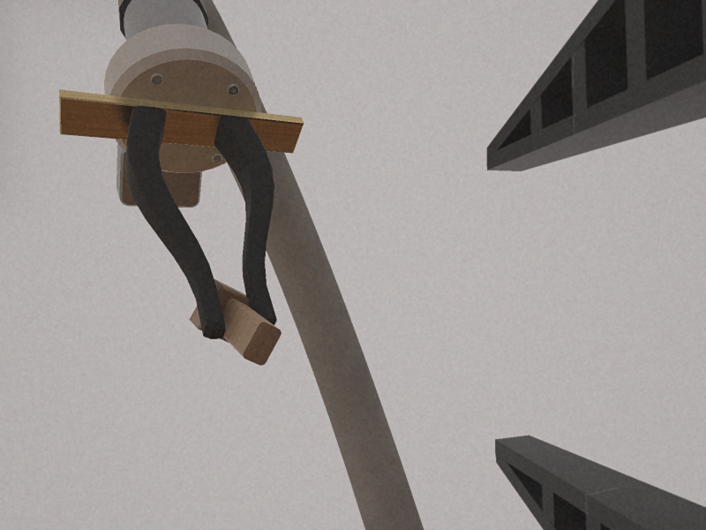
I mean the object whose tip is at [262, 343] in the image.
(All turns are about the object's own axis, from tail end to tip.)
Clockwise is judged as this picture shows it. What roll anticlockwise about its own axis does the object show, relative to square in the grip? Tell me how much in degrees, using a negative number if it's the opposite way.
-28
